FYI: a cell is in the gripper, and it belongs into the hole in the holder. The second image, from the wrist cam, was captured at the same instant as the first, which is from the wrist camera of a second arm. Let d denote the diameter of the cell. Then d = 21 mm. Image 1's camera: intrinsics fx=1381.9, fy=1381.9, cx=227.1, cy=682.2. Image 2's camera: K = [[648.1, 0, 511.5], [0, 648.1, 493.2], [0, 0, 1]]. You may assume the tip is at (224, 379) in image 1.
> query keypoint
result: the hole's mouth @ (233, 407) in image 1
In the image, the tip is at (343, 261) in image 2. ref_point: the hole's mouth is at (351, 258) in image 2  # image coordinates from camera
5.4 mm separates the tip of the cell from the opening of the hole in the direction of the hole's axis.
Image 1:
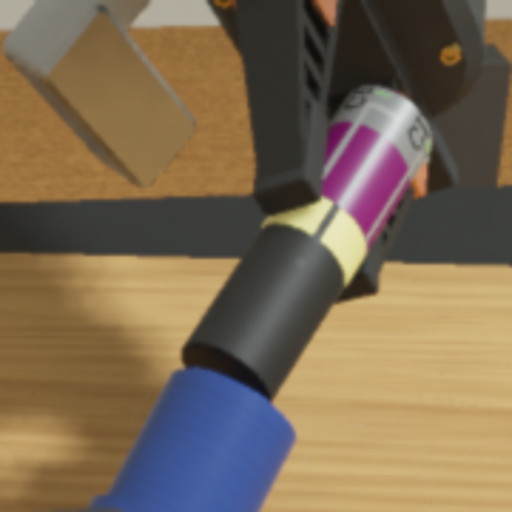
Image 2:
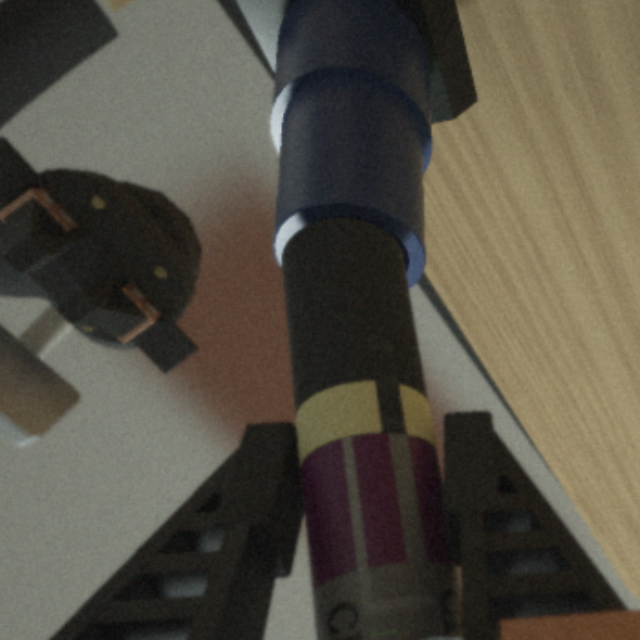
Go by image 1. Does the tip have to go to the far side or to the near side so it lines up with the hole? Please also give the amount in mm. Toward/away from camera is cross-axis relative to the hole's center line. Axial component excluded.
4 mm to the near side
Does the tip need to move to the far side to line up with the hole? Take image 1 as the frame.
no
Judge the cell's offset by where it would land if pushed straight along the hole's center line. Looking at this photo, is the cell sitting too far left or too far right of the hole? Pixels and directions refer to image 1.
It's sitting too far left.
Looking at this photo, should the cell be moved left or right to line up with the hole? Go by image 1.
It should be moved right.
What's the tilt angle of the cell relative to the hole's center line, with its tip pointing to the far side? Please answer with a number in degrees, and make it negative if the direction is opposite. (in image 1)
-6
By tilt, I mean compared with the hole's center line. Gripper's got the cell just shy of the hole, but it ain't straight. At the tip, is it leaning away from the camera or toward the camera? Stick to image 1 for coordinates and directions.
Toward
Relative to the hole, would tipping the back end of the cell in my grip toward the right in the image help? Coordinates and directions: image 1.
No
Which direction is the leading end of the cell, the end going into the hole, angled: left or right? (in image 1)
left
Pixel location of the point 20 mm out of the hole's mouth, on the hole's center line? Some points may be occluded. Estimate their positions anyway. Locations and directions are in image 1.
(278, 321)
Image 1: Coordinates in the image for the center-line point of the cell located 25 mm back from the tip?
(285, 284)
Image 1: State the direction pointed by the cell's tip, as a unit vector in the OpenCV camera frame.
[-0.50, 0.83, -0.26]
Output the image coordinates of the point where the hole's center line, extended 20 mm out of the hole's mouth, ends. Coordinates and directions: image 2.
(349, 349)
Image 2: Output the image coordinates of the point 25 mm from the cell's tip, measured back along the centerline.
(359, 382)
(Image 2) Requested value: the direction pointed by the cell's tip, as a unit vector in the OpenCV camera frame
[-0.20, -0.91, 0.35]
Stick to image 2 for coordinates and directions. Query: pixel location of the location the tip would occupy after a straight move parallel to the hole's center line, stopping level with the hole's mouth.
(344, 237)
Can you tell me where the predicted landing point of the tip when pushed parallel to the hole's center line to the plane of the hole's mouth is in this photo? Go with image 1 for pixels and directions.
(212, 402)
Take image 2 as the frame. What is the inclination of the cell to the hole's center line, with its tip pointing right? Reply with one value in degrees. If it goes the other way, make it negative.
-7
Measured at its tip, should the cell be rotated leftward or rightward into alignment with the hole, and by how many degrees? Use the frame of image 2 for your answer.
Rightward, 7°
